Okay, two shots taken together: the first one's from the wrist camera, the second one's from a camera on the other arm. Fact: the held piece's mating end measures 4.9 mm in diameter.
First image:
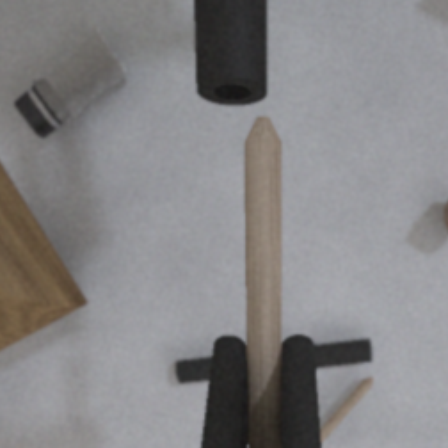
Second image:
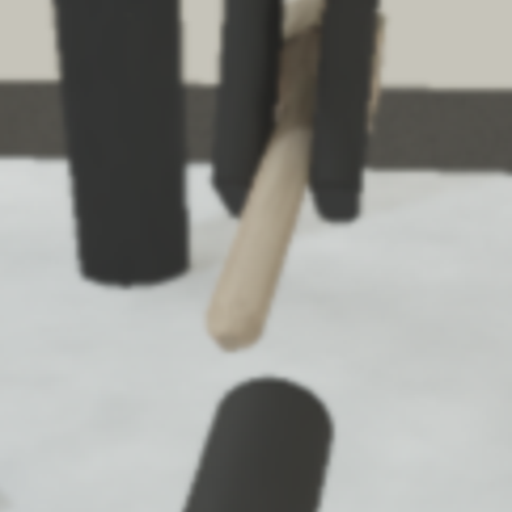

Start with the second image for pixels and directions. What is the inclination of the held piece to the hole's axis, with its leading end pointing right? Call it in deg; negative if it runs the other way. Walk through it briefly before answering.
Leading end at (227, 342)
50 mm back along its center line: (310, 100)
If it were straight, that would be at (310, 100)
The difference has a component of 0.0 px left
At about 9.36 px/mm, that's 0.0 / 9.36 = 0.0 mm
Its rear end leans asin(0.0 / 50) = 0° that way
Answer: 0

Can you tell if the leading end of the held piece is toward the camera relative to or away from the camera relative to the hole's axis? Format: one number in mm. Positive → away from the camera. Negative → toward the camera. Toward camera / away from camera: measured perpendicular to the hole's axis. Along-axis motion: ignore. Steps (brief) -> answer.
The second image: leading end at (227, 342), hole at (273, 430)
The first image: leading end at (262, 118), hole at (232, 92)
Let g be the gap along the axis, d the offset away from the second image's camera, and s the offset to the right in the second image
s ≈ -5.4 mm
In the second image it looks 5.6 mm out along the axis: 0.58 g - 0.82 d - 0.04 s = 5.6
In the first image it looks 2.7 mm out along the axis: 0.94 g + 0.32 d + 0.12 s = 2.7
Solving: g = 4.7 mm, d = -3.3 mm
Answer: -3.3
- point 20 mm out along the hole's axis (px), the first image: (234, 246)
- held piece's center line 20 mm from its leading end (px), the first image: (263, 279)
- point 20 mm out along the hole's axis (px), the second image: (307, 302)
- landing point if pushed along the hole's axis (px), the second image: (216, 375)
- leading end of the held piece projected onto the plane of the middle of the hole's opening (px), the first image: (262, 77)
